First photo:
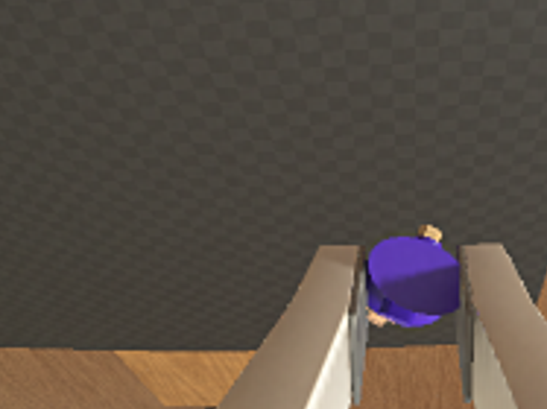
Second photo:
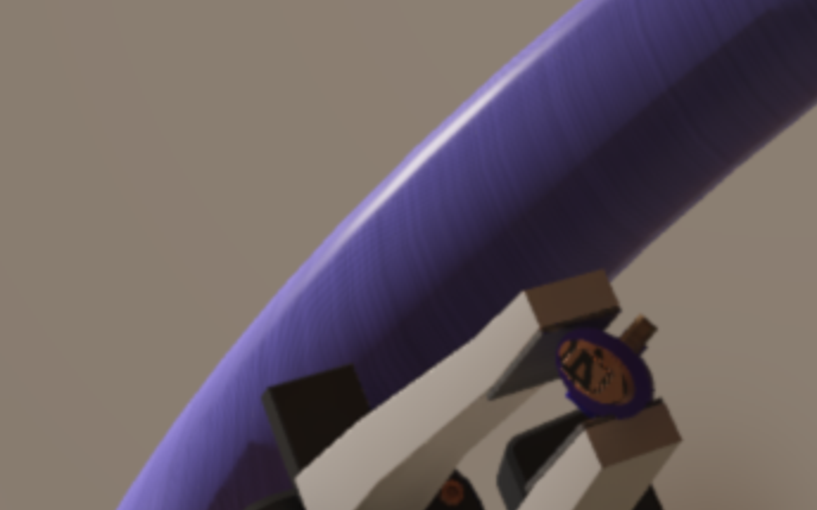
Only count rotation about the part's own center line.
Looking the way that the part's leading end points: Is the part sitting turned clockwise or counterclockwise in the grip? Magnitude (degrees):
clockwise, 23°
